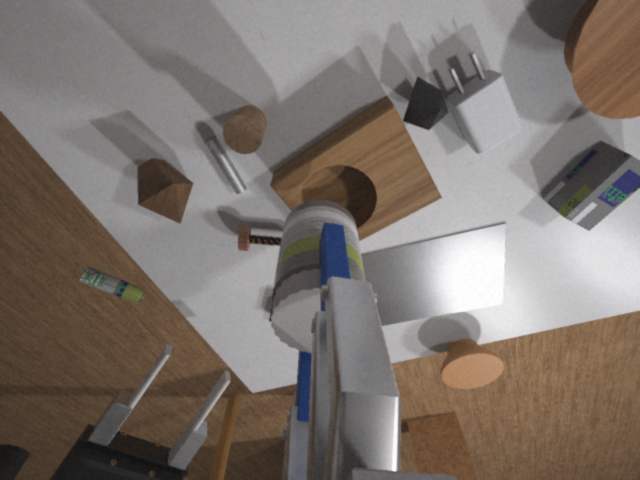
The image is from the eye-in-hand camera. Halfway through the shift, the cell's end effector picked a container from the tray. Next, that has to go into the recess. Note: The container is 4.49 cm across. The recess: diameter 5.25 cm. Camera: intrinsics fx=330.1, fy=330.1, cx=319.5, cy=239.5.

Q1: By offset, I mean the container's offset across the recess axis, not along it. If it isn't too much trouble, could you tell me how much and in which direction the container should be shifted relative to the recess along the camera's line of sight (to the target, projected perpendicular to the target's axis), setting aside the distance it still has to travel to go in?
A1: 3.5 mm toward the camera
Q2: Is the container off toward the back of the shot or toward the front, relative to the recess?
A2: Toward the back
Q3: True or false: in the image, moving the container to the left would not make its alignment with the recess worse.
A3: False
